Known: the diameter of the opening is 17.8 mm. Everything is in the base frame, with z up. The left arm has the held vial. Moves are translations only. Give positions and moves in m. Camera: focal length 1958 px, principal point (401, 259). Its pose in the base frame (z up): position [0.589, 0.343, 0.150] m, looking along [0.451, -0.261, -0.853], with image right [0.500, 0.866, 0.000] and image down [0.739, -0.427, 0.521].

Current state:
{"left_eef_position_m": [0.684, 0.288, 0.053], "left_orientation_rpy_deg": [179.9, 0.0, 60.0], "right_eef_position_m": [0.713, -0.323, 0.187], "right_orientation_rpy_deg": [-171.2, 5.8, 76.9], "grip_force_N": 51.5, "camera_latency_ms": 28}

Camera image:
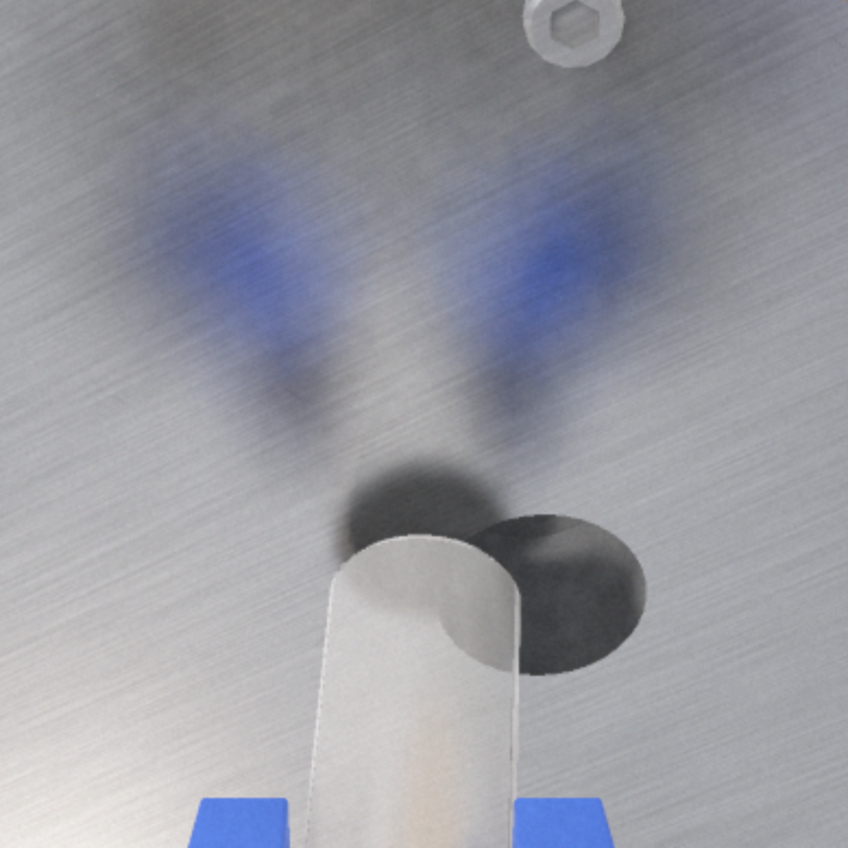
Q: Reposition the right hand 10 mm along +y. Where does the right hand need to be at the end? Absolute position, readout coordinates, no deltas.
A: [0.713, -0.313, 0.187]

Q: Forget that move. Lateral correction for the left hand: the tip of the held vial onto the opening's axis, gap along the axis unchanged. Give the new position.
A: [0.692, 0.295, 0.053]

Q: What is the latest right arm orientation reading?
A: [-171.2, 5.8, 76.9]
